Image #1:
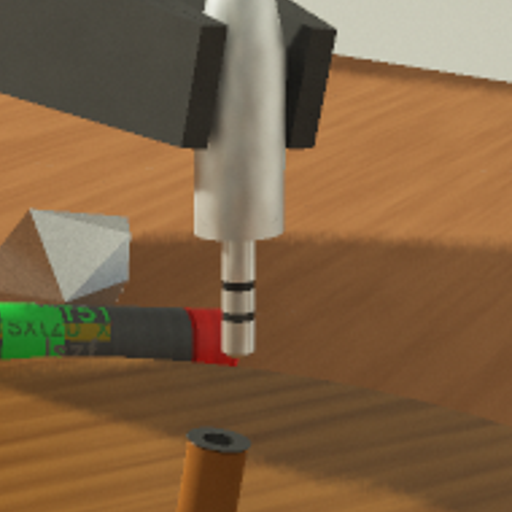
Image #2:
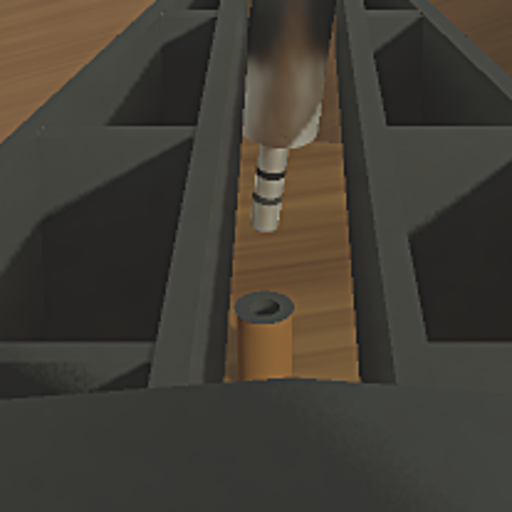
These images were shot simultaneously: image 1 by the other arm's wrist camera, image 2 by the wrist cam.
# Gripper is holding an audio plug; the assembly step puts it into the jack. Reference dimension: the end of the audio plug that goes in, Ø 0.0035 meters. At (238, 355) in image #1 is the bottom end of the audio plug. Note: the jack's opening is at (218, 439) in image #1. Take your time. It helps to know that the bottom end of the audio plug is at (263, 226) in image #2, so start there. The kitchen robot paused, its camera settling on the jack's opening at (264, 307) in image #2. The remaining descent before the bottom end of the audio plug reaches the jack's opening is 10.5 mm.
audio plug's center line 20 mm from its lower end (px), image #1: (239, 176)
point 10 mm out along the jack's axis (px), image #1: (232, 357)
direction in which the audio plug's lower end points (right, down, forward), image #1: [0.07, 0.94, 0.34]
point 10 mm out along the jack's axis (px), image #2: (263, 234)
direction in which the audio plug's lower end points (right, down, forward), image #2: [-0.12, 0.93, 0.36]
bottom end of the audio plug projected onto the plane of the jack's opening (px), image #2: (263, 303)
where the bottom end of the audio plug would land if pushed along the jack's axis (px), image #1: (223, 442)
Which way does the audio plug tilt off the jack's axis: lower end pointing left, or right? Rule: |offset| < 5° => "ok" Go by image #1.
right
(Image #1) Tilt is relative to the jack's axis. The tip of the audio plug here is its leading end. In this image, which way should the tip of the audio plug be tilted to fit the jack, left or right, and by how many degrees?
Left, 9 degrees
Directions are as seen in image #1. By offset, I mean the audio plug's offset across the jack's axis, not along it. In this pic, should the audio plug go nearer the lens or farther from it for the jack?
Farther
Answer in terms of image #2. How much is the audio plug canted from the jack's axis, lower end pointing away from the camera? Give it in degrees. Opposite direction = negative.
+6
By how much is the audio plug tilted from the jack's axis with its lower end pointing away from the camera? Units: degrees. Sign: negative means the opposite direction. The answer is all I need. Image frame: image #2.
+6
